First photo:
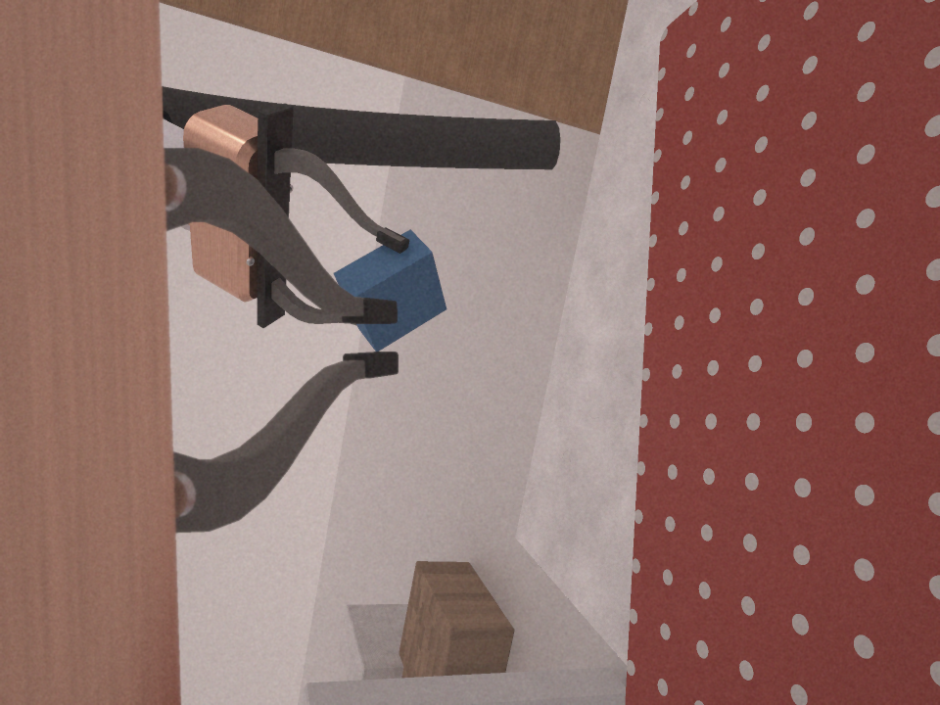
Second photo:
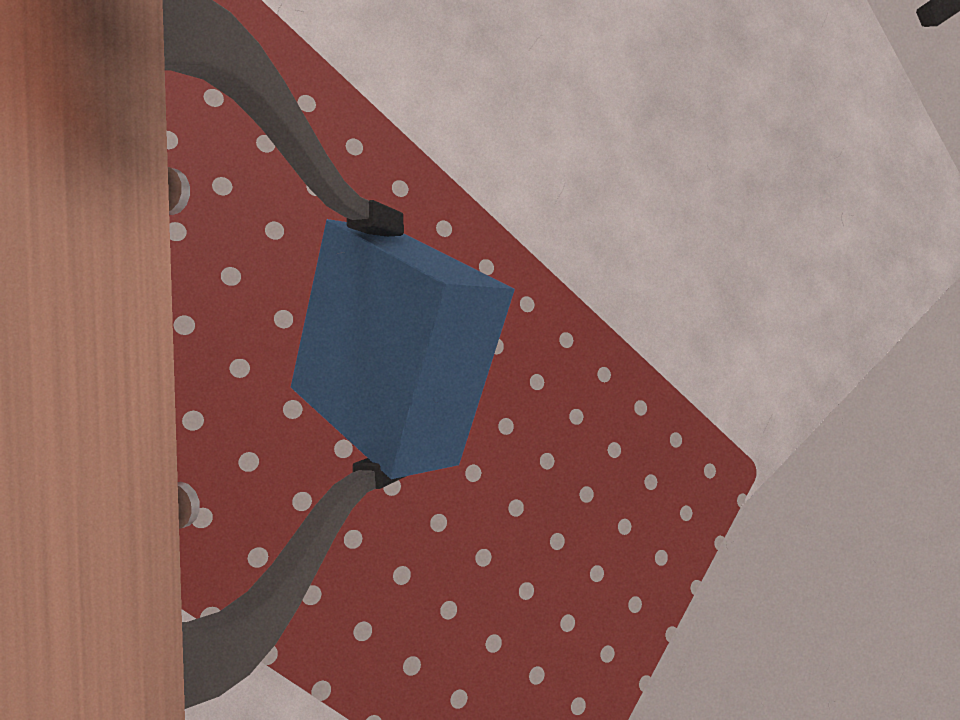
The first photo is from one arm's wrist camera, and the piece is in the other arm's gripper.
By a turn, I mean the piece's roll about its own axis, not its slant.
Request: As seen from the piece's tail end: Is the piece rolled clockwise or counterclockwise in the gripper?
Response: clockwise
